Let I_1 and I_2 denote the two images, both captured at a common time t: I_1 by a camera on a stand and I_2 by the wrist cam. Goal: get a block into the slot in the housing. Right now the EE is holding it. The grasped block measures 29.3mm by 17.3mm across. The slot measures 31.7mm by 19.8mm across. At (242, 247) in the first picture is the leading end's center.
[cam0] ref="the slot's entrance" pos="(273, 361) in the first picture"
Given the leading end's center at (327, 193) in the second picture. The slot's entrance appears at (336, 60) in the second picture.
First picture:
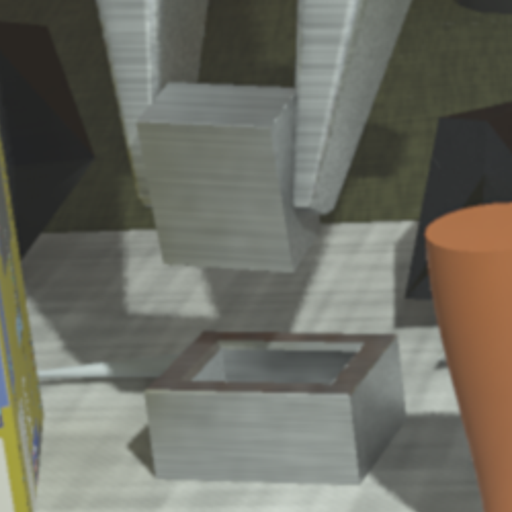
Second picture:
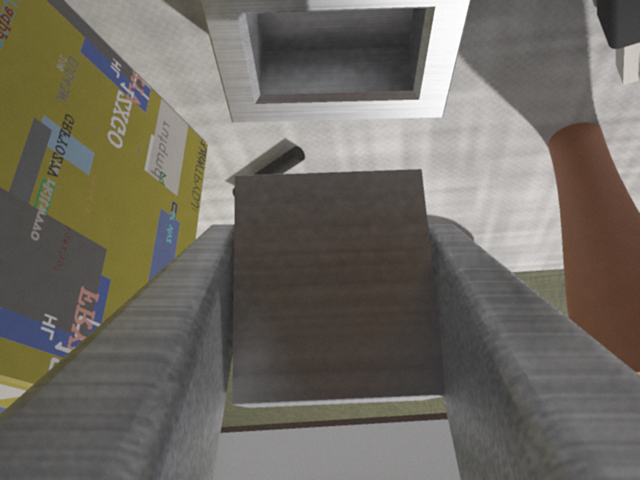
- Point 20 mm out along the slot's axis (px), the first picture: (262, 275)
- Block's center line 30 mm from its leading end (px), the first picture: (221, 122)
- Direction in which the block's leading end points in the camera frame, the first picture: [0.08, 0.87, 0.49]
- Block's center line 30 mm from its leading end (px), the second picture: (336, 373)
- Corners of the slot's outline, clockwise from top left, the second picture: (244, 18), (427, 12), (413, 95), (260, 99)
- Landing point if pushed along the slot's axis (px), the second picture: (326, 76)
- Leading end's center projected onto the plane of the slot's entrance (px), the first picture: (258, 368)
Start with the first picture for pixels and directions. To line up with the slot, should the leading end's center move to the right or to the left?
Right
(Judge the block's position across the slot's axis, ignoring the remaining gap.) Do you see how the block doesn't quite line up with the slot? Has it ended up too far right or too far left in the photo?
It's ended up too far left.
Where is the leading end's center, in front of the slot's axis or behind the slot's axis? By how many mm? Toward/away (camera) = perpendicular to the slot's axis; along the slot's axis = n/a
In front, 3.1 mm
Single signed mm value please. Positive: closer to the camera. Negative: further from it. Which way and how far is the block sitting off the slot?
3.1
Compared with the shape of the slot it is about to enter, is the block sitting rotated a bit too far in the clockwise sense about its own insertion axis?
Yes
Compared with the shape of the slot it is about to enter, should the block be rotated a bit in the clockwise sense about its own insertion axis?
No
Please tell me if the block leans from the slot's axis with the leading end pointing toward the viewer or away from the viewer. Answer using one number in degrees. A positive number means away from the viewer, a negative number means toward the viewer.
10.6
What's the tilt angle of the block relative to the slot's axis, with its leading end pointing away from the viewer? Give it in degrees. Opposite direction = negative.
10.6
